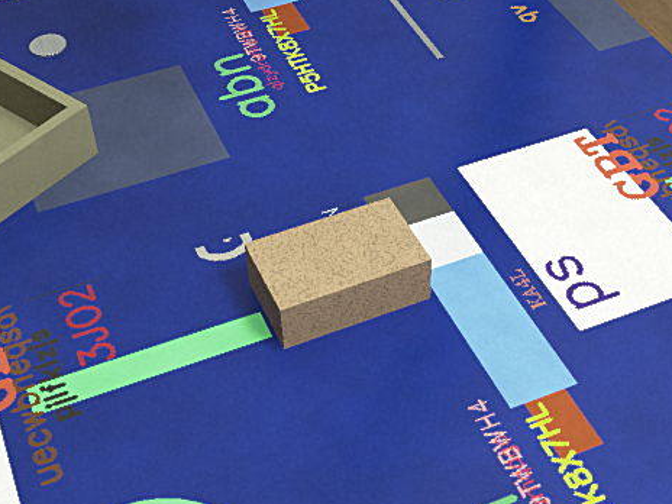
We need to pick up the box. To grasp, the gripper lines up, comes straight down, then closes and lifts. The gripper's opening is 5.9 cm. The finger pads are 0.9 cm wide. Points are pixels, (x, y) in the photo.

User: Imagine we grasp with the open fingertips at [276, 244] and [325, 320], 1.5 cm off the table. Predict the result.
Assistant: It's held firmly, and lifts cleanly.
